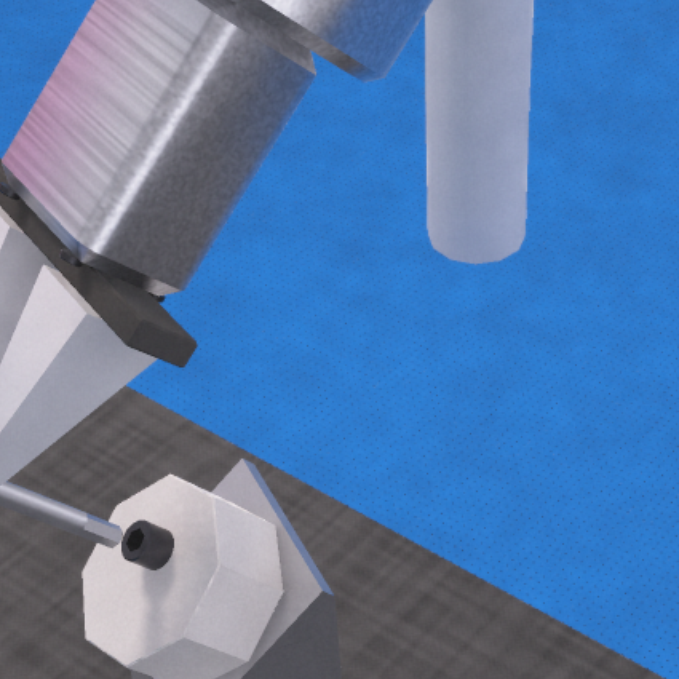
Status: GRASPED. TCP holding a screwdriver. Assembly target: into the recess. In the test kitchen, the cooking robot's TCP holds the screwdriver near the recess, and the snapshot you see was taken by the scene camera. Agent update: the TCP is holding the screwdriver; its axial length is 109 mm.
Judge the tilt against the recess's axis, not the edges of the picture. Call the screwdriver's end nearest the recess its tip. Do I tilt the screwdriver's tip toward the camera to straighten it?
No.
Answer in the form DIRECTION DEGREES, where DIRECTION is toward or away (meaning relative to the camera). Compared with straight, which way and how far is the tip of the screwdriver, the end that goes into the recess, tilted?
toward 9
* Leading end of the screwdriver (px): (116,537)
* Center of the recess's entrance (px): (135,539)
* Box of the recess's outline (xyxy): [126, 528, 144, 551]
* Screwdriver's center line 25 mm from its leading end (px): (22,501)
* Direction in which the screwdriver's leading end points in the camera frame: [0.69, 0.38, 0.61]
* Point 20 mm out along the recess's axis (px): (69,512)
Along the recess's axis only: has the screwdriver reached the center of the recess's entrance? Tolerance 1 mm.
No
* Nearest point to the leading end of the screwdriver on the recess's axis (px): (120,533)
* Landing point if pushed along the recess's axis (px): (132,544)
